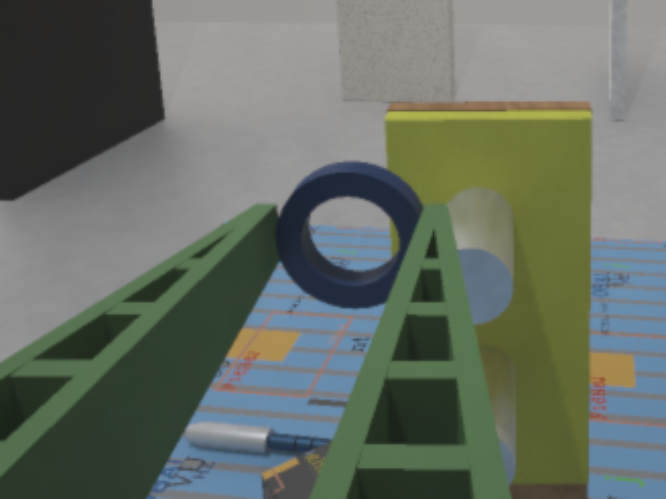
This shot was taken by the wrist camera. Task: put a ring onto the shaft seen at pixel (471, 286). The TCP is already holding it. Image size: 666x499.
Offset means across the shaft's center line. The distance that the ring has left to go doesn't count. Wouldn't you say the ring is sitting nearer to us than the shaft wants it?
Yes
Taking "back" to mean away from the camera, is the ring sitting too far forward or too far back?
too far forward
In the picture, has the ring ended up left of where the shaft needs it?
Yes
